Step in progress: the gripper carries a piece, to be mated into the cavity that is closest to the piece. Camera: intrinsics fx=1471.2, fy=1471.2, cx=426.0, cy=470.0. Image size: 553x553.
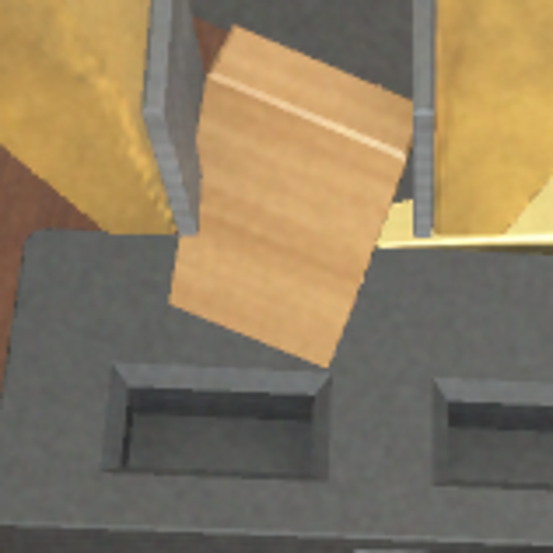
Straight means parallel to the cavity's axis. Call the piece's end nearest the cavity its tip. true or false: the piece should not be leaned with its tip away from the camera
true
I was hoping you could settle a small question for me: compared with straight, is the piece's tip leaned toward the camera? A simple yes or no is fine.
No
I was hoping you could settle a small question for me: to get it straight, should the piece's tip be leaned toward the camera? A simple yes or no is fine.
Yes
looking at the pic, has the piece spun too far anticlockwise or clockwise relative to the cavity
clockwise
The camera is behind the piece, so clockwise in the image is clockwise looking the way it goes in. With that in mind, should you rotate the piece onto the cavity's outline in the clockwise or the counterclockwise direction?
Rotate it in the counterclockwise direction.
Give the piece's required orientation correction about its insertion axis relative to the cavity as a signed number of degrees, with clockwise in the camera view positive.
-18°
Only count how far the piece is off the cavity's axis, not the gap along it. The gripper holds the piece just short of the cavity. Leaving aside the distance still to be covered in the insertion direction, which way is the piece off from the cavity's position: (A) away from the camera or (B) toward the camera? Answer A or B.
B
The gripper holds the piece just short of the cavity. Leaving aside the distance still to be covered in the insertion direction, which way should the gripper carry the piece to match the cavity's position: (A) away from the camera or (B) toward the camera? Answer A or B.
A
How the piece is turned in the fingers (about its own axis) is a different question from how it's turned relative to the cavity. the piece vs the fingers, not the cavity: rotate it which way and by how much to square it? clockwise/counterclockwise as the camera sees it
counterclockwise, 18°
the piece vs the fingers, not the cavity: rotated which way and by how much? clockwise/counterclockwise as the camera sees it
clockwise, 18°
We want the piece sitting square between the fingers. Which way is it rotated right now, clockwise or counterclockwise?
Right now it's rotated clockwise, by 18°.
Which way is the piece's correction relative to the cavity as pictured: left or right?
Left
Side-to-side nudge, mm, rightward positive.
-4.8 mm
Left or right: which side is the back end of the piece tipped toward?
Right
